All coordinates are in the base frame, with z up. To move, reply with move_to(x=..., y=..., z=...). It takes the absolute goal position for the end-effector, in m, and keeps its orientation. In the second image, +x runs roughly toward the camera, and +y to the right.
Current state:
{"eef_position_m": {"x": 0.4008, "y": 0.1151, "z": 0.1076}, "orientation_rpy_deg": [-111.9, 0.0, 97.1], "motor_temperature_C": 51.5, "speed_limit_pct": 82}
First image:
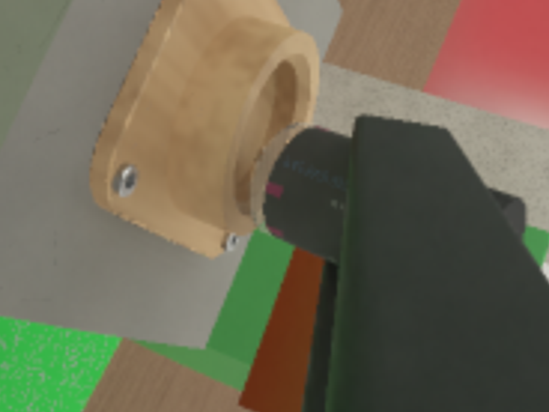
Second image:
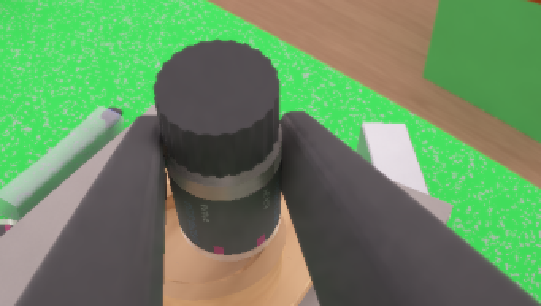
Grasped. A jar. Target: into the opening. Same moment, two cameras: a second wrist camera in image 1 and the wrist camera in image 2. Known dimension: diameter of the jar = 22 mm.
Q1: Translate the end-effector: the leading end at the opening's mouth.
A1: move_to(x=0.4016, y=0.1078, z=0.1052)

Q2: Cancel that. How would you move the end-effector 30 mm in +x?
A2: move_to(x=0.4308, y=0.1151, z=0.1076)
